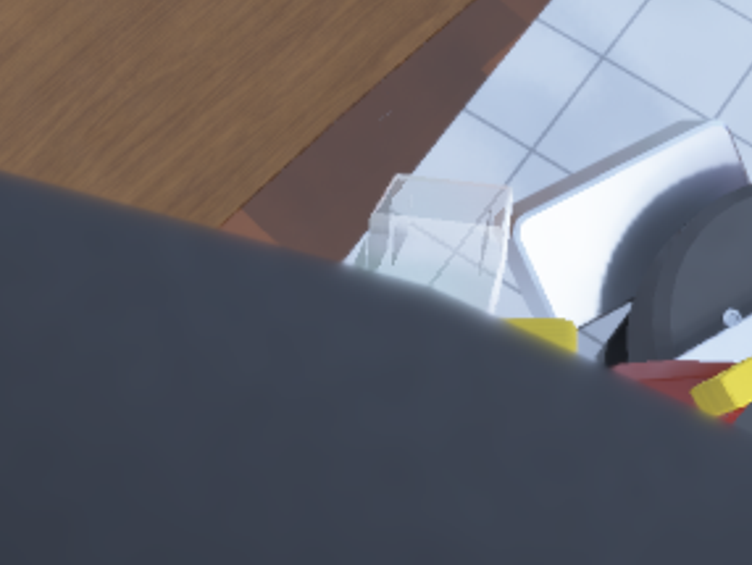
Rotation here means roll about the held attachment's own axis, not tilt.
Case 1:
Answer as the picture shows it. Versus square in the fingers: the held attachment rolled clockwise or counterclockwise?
Clockwise
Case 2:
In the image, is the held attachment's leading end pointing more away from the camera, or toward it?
Away
